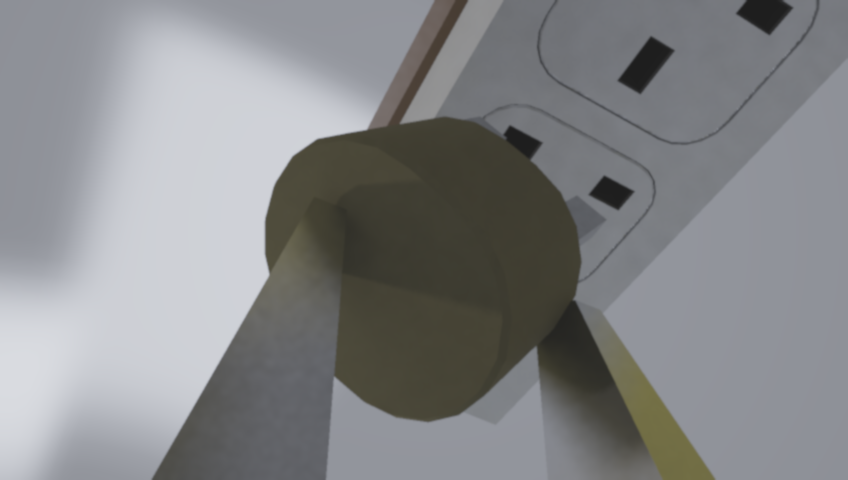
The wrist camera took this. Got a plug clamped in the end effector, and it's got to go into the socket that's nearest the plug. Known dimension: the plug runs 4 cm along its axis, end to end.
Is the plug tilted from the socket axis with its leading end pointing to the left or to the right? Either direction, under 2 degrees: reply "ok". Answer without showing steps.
right
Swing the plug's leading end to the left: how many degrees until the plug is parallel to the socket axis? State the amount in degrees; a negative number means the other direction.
26
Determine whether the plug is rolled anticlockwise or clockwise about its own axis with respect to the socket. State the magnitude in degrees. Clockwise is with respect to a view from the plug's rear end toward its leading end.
1 degree anticlockwise
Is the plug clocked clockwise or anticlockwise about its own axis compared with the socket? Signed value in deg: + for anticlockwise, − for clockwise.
1
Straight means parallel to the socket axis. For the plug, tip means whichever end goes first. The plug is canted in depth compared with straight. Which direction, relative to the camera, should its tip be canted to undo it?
Toward the camera
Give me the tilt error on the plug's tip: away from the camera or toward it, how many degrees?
Away from the camera, 24°
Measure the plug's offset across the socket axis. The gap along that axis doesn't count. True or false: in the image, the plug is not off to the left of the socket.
False
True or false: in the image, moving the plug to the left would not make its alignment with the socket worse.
False
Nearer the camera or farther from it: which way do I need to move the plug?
Farther from it.
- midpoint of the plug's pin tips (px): [506, 215]
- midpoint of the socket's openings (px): [539, 204]
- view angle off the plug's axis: 29 degrees
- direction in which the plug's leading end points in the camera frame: [0.54, -0.24, 0.81]
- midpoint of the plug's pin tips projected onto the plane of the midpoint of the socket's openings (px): [502, 174]
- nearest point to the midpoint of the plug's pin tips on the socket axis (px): [546, 247]
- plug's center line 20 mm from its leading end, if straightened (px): [513, 286]
